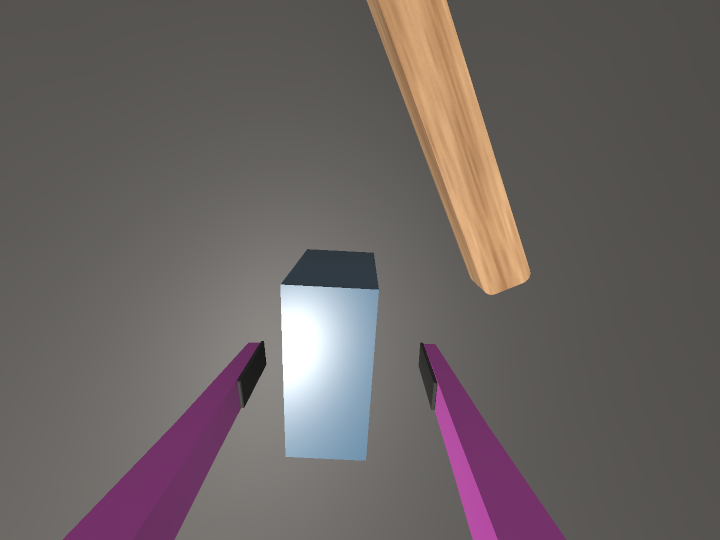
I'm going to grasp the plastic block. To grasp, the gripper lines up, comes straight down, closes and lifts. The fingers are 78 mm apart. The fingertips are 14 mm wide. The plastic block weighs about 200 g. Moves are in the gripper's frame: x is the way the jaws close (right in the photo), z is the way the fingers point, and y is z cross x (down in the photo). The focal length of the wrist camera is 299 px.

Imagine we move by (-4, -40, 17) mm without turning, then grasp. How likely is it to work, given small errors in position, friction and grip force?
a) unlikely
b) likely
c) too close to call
b

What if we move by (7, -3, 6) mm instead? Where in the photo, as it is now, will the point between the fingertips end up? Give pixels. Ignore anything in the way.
(355, 341)

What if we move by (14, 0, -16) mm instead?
(369, 373)

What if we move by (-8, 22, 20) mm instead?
(332, 366)

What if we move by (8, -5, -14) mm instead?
(358, 361)

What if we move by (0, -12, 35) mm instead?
(345, 303)

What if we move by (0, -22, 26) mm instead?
(344, 294)

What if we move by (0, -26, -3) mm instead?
(341, 309)

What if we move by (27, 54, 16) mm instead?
(389, 415)
